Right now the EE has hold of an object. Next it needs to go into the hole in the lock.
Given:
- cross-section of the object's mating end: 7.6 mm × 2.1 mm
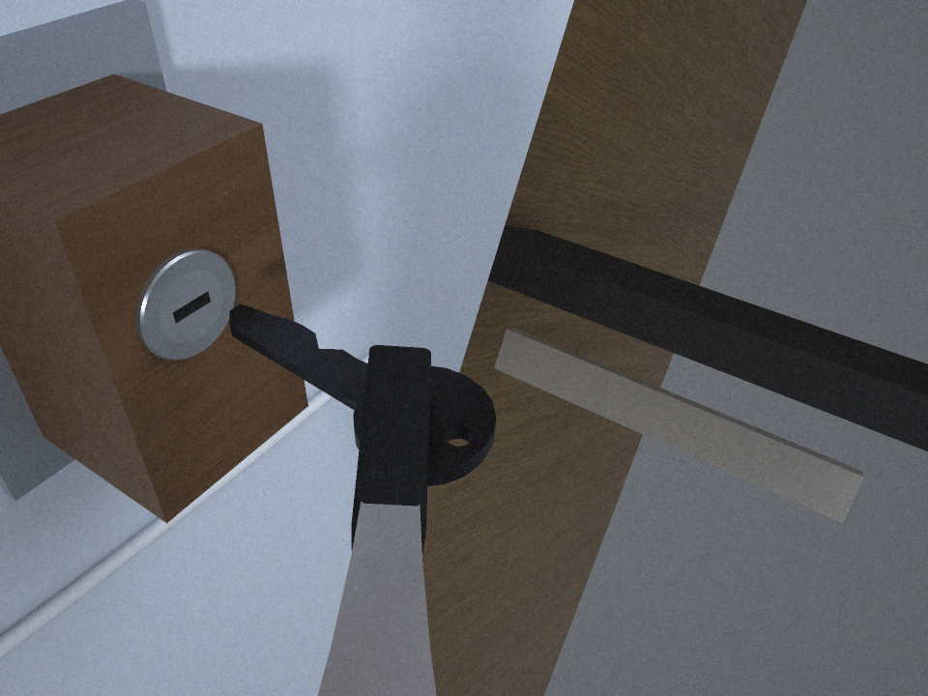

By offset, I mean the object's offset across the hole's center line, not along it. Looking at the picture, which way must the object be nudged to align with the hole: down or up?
Down
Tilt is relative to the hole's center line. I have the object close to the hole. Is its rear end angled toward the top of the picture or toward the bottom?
Bottom
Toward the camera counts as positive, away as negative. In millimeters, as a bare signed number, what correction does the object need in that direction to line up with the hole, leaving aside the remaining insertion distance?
-1
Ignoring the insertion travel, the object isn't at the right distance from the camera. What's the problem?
It's too close to the camera.
